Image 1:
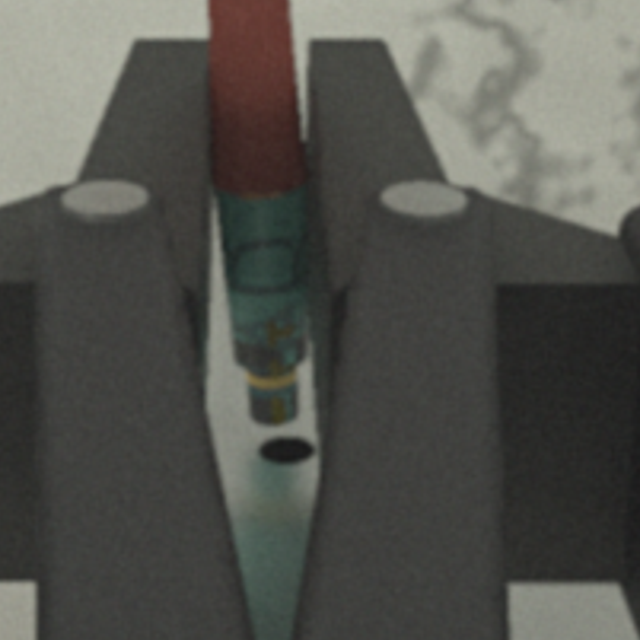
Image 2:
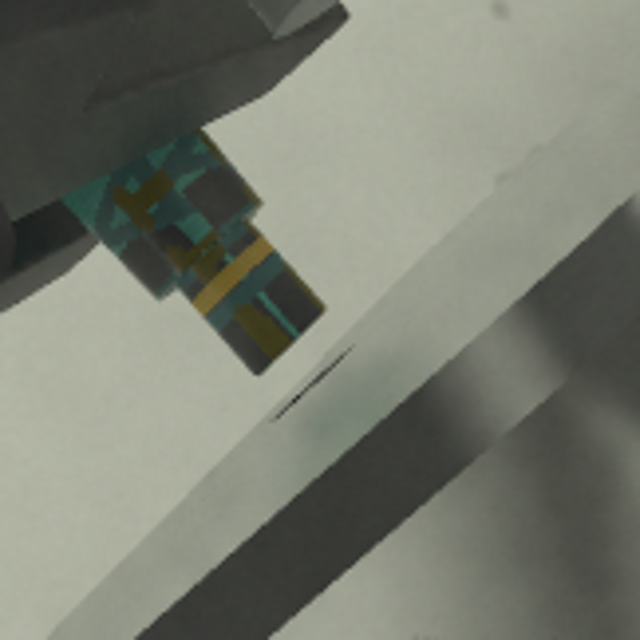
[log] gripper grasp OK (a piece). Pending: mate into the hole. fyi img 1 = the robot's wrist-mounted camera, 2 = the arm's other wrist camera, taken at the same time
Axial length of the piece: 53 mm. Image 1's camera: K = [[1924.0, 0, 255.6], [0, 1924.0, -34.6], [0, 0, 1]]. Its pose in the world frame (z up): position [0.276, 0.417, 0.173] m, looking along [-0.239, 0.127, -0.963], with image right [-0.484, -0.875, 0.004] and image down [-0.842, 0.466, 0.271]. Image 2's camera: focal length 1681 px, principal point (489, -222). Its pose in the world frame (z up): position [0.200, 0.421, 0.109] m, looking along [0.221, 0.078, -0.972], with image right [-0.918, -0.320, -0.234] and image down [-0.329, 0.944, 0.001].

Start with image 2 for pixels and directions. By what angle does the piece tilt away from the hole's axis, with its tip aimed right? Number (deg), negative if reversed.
+2

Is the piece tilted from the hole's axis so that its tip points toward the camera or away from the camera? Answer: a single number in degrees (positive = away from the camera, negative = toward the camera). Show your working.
Tip at (293, 343)
10 mm back along its center line: (126, 154)
If it were straight, that would be at (132, 148)
The difference has a component of 0.5 px away from the camera
At about 3.32 px/mm, that's 0.5 / 3.32 = 0.2 mm
Its back end leans asin(0.2 / 10) = 1° that way, so its tip points toward the camera
=> -1

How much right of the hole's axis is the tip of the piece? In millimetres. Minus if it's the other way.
+0.4

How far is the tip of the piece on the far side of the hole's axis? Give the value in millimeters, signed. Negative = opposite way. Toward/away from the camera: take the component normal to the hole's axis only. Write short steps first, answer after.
Image 2: tip at (293, 343), hole at (313, 383)
Image 1: tip at (274, 414), hole at (286, 450)
Let g be the gap along the axis, d the offset away from image 2's camera, and s the offset to the right in image 2
s ≈ 0.4 mm
In image 2 it looks 1.7 mm out along the axis: 1.0 g + 0.03 d = 1.7
In image 1 it looks -0.9 mm across the axis (right is positive): -0.47 d + 0.88 s = -0.9
Solving: g = 1.6 mm, d = 2.7 mm
=> +2.7
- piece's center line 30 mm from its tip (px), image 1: (250, 21)
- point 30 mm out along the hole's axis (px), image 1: (279, 53)
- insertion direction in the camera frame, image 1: [0.02, 0.96, 0.27]
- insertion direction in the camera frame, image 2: [0.66, 0.73, -0.16]
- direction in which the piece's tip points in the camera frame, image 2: [0.69, 0.70, -0.16]
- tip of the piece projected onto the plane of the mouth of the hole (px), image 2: (319, 375)
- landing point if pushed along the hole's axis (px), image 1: (274, 433)

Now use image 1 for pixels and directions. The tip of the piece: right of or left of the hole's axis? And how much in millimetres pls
left, 0.9 mm

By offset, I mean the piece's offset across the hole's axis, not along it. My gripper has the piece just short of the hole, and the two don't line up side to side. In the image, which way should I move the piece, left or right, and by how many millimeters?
Right, 0.9 mm

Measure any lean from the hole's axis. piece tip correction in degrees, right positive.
-2
